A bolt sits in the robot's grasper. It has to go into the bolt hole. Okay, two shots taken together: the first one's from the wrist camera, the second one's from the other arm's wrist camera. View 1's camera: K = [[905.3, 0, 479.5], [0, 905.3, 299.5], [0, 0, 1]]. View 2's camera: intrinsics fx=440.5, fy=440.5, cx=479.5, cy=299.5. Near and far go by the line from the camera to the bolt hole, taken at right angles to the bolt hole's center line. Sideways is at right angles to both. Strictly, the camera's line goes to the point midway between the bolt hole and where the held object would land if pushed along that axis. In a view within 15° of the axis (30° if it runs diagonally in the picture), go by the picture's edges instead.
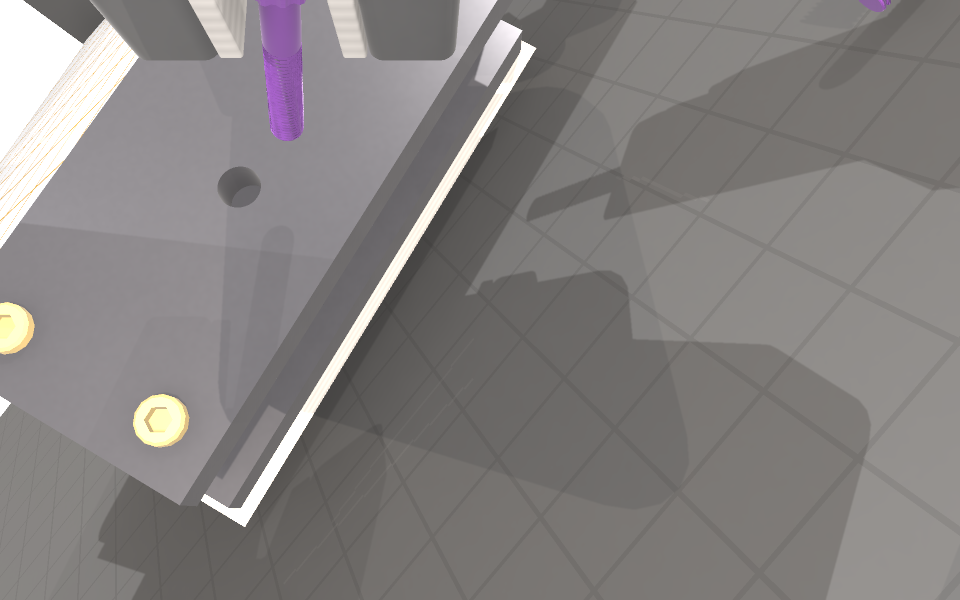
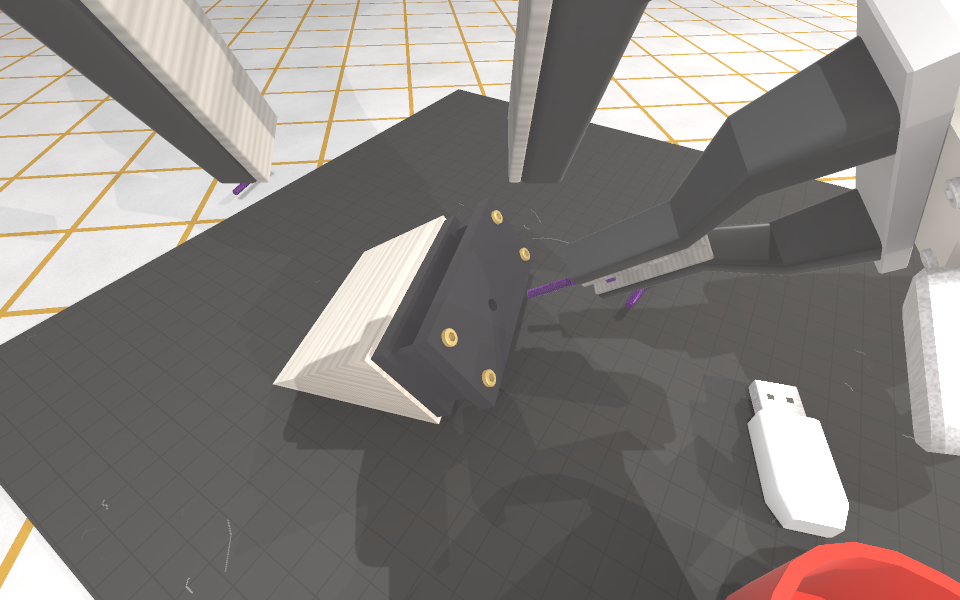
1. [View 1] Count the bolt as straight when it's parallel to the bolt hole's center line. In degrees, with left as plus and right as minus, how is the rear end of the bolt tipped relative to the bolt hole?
-10°

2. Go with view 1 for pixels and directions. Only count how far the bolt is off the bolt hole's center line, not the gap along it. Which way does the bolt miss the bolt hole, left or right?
right

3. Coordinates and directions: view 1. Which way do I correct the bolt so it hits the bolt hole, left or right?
left
